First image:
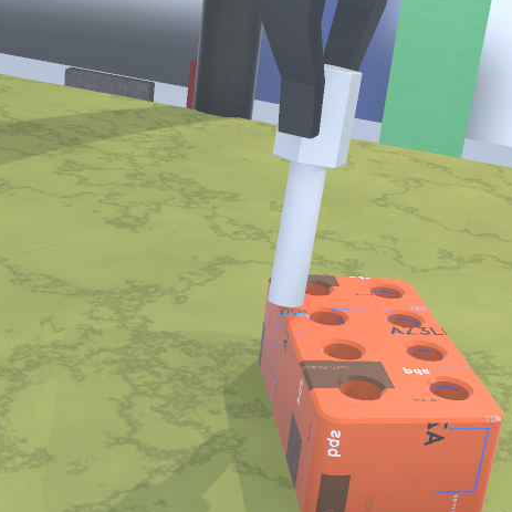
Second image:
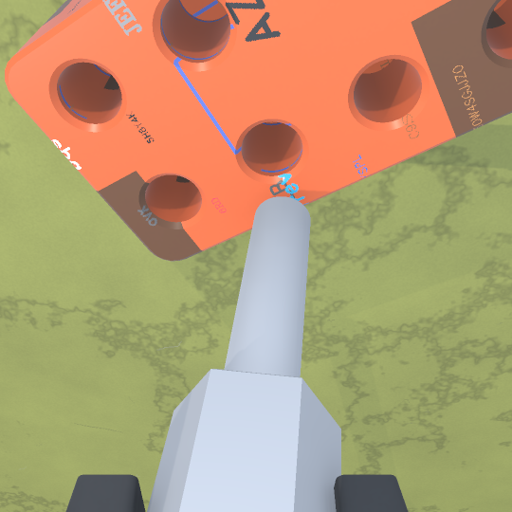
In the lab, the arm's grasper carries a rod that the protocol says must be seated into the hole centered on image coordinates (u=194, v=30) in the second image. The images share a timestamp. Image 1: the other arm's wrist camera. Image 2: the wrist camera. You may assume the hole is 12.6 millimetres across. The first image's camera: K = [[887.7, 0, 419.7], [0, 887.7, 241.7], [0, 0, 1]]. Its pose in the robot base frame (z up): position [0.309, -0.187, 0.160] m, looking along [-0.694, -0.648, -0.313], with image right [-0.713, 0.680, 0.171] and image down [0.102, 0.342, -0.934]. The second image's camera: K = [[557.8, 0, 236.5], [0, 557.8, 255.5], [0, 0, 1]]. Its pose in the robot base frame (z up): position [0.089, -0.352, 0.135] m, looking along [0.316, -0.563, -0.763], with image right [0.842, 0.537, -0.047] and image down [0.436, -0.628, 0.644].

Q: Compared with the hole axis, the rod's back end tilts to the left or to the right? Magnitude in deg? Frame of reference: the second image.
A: 5 deg left
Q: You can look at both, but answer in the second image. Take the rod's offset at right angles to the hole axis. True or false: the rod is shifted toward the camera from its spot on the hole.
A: False
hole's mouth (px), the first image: (404, 318)
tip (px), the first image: (285, 301)
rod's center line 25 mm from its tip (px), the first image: (297, 231)
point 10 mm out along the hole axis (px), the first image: (409, 292)
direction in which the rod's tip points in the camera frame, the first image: [-0.19, 0.95, 0.23]
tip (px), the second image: (282, 219)
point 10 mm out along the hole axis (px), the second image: (188, 50)
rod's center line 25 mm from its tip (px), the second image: (271, 300)
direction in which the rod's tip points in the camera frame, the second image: [0.14, -0.64, 0.76]
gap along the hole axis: 2.8 mm
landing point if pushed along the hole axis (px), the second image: (282, 212)
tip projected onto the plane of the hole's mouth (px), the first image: (284, 308)
